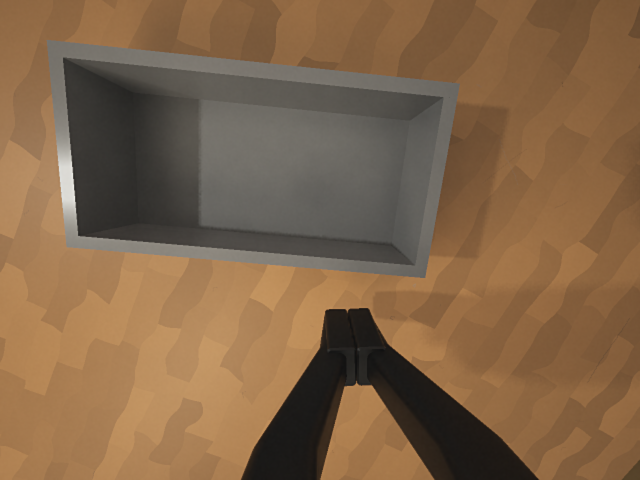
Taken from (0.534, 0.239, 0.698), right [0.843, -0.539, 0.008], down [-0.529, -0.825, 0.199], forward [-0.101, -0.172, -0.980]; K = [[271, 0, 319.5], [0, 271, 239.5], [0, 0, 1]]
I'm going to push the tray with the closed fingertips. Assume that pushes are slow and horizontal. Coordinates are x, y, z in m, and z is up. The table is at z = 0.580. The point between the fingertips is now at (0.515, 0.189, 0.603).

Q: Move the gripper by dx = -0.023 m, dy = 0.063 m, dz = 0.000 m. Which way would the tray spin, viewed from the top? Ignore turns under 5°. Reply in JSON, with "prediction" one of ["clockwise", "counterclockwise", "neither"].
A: {"prediction": "clockwise"}

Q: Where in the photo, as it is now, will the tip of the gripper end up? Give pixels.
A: (198, 218)
